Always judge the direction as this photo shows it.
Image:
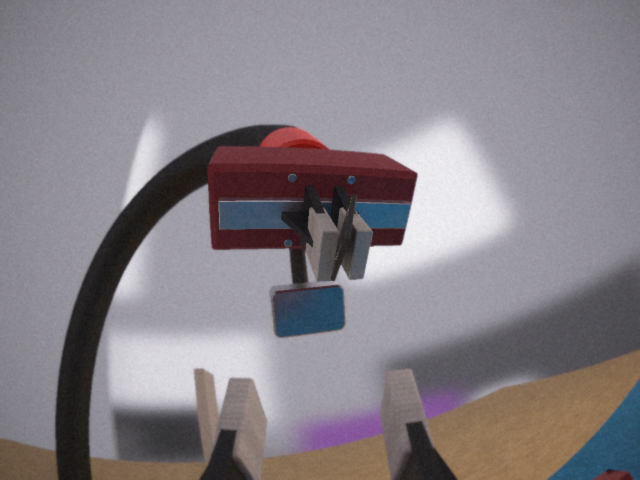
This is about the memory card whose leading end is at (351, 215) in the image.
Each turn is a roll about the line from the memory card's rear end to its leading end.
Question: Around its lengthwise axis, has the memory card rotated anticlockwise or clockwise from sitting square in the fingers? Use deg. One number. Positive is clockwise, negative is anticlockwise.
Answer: 20
